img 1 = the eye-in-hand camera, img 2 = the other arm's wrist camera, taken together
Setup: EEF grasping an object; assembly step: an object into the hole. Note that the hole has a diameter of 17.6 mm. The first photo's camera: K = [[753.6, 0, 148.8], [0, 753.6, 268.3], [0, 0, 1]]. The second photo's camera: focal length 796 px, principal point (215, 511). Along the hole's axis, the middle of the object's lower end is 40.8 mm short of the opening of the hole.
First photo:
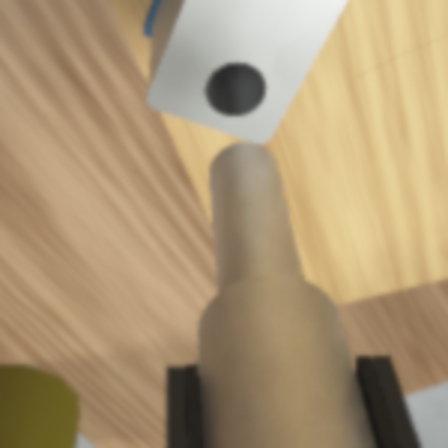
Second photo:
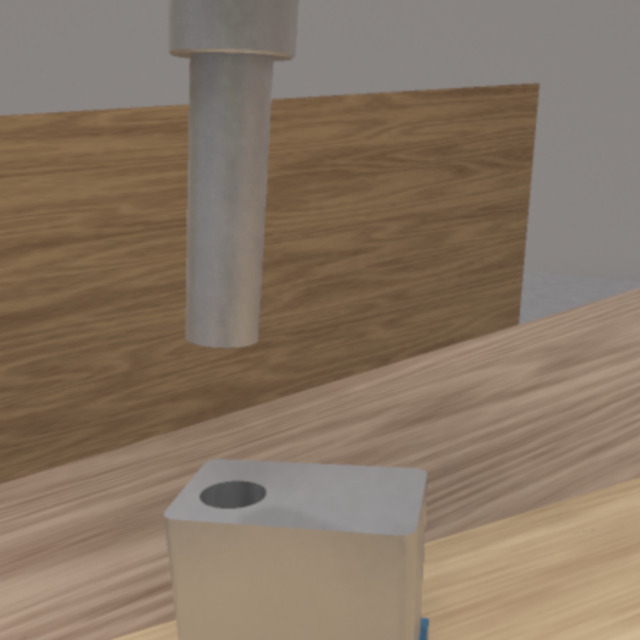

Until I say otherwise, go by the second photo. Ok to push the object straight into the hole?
Not yet. Swing the object's back end 6° left, pivoting on its tip. Then slide it straight in.
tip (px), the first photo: (243, 173)
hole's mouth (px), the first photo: (235, 90)
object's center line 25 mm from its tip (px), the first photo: (252, 229)
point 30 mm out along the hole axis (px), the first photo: (240, 148)
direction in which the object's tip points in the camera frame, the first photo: [0.02, -0.59, 0.80]
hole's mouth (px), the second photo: (233, 494)
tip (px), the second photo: (221, 338)
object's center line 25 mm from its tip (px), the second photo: (225, 227)
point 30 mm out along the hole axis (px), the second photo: (224, 382)
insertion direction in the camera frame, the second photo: [0.08, 0.90, 0.43]
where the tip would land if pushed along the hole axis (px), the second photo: (233, 494)
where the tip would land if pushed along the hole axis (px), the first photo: (235, 89)
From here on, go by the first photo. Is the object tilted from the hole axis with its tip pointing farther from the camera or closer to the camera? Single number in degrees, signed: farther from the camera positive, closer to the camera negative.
6
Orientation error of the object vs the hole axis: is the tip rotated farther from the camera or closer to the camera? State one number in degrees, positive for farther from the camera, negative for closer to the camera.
6
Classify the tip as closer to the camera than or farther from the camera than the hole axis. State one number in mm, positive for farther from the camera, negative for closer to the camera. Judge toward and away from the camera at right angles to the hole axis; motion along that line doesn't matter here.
-0.1
